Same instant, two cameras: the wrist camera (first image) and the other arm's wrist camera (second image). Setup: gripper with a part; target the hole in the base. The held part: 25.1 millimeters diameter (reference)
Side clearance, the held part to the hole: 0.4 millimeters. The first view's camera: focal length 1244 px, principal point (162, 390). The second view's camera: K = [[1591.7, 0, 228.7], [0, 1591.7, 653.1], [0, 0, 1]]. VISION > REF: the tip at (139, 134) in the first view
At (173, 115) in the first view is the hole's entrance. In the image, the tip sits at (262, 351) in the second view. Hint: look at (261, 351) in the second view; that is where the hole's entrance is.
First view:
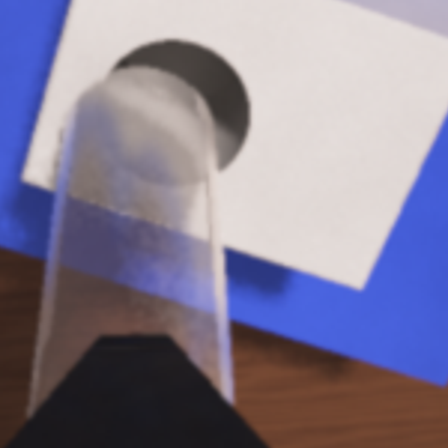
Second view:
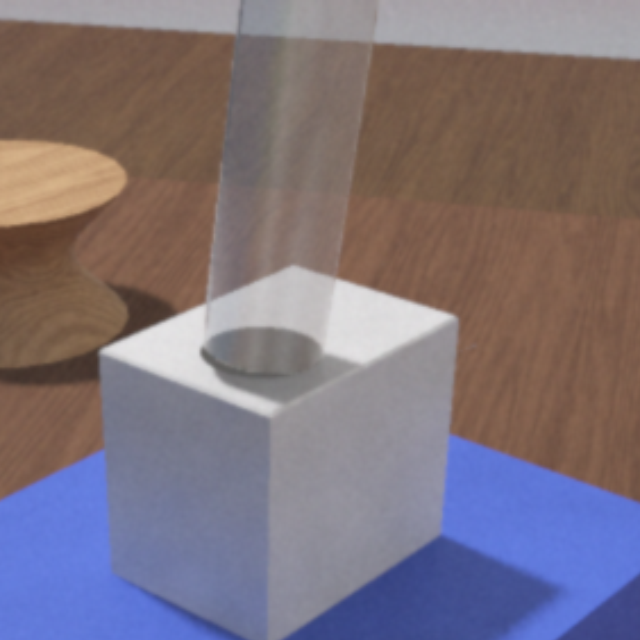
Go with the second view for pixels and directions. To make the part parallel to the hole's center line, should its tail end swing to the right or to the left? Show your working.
Tip at (262, 351)
50 mm back along its center line: (295, 102)
If it were straight, that would be at (264, 102)
The difference has a component of 31.1 px to the right
At about 5.36 px/mm, that's 31.1 / 5.36 = 5.8 mm
Its tail end leans asin(5.8 / 50) = 7° that way, so its tip points to the left
So: Left

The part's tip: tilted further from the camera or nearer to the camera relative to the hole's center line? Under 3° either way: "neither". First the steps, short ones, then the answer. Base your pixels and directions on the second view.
If it were straight, the part would be seen about 66° from end-on
It's seen about 68° from end-on
Its tail end leans 68 - 66 = 2° further from the camera, so its tip points nearer to the camera
So: neither

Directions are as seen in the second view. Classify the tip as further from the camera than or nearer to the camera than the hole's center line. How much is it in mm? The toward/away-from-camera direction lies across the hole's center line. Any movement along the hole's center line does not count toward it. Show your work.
The second view: tip at (262, 351), hole at (261, 351)
The first view: tip at (139, 134), hole at (173, 115)
Let g be the gap along the axis, d the offset away from the second view's camera, and s the offset to the right in the second view
s ≈ 0.2 mm
In the second view it looks -0.1 mm out along the axis: 0.91 g + 0.41 d = -0.1
In the first view it looks -5.2 mm across the axis (right is positive): 0.86 d + 0.51 s = -5.2
Solving: g = 2.7 mm, d = -6.2 mm
So: Nearer, 6.2 mm

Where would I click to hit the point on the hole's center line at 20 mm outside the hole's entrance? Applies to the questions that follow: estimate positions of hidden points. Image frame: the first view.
(166, 164)

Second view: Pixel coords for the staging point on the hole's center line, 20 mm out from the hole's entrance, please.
(262, 259)

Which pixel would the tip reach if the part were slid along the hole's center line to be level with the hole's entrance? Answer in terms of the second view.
(262, 363)

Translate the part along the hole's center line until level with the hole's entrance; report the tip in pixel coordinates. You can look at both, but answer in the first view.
(140, 128)
